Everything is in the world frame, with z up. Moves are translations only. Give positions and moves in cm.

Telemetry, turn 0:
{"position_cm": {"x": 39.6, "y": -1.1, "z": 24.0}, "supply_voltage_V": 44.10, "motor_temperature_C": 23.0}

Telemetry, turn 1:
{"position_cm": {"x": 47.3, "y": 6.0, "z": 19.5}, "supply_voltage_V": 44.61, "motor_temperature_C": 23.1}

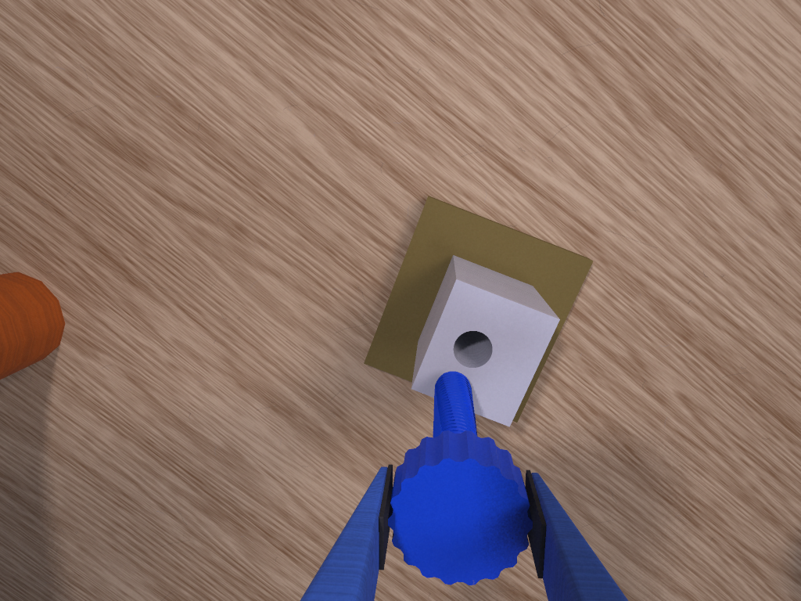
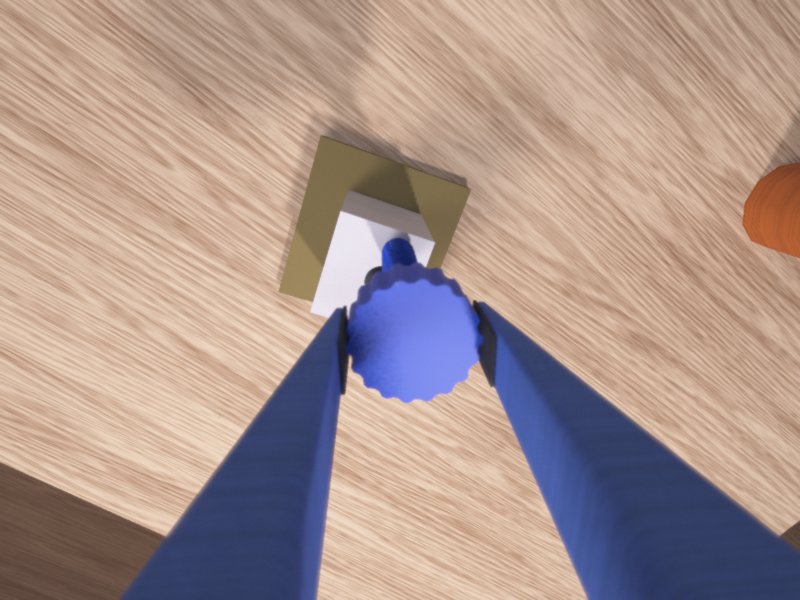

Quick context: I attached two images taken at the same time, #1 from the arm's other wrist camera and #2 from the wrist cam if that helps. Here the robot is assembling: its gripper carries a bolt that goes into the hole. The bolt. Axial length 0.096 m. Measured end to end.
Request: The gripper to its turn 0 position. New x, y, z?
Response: {"x": 39.6, "y": -1.1, "z": 24.0}
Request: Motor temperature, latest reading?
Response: 23.1 C
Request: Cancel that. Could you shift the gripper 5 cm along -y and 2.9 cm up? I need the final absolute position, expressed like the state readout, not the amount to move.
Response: {"x": 47.3, "y": 1.0, "z": 22.4}
